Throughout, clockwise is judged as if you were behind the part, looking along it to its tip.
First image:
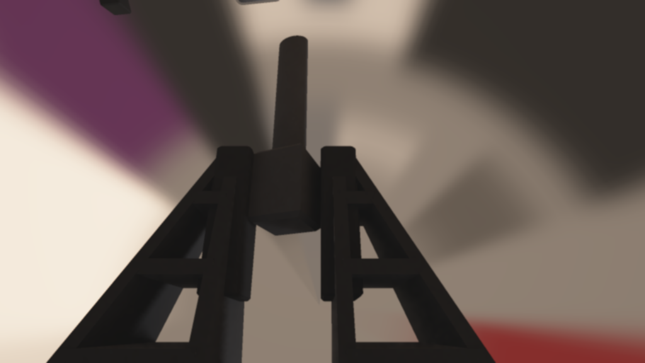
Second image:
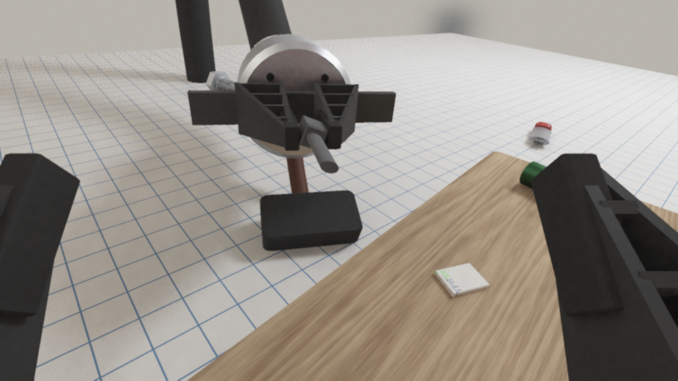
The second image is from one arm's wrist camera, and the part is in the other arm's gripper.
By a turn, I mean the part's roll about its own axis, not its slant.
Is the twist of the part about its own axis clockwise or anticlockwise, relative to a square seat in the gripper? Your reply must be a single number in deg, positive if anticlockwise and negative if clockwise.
21
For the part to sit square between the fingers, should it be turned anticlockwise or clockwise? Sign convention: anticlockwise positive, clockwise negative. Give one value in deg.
-21
